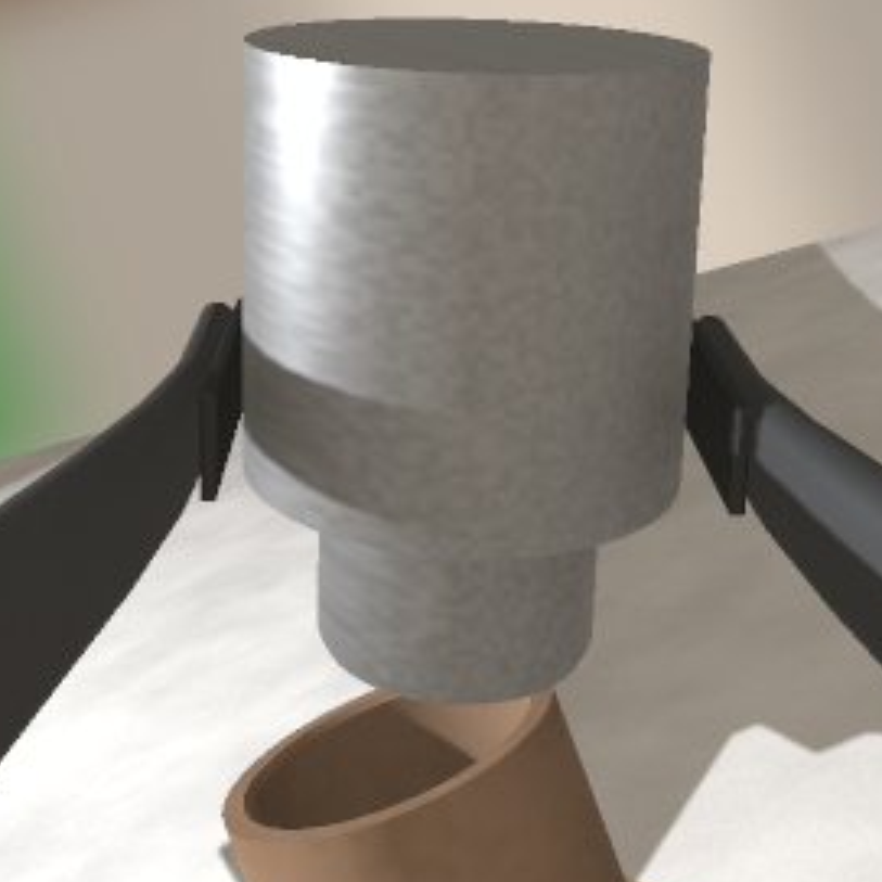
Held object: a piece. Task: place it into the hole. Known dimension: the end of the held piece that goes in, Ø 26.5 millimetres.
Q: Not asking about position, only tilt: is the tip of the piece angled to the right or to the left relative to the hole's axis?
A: left
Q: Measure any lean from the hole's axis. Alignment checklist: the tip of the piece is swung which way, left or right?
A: left
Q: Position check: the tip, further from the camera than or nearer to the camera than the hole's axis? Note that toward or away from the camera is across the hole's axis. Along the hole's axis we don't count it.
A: nearer
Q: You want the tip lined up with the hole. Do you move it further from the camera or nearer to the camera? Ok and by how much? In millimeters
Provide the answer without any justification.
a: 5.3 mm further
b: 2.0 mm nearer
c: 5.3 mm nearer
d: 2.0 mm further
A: d
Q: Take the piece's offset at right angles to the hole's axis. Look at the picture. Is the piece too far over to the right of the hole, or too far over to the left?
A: right
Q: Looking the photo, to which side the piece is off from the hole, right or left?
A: Right
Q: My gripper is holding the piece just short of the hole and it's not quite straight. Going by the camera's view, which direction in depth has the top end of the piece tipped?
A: Toward the camera
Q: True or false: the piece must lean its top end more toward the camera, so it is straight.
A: False
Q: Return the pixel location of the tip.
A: [453, 633]
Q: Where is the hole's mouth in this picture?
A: [387, 744]
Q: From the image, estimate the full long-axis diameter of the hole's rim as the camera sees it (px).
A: 295 px
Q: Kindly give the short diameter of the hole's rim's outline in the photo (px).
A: 103 px
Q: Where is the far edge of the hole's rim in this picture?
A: [375, 698]
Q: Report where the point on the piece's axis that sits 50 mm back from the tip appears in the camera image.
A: [472, 124]
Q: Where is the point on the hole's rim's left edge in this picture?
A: [250, 800]
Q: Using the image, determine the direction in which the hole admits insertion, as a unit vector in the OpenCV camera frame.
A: [0.35, 0.94, 0.00]
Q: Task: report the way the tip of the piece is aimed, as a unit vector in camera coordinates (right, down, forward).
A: [-0.03, 0.98, 0.21]
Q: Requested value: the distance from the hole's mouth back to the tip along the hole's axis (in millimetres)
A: 8.2 mm
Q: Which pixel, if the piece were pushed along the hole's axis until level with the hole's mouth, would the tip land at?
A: [483, 712]
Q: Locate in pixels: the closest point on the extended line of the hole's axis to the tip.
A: [358, 665]
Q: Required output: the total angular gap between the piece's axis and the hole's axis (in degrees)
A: 25°
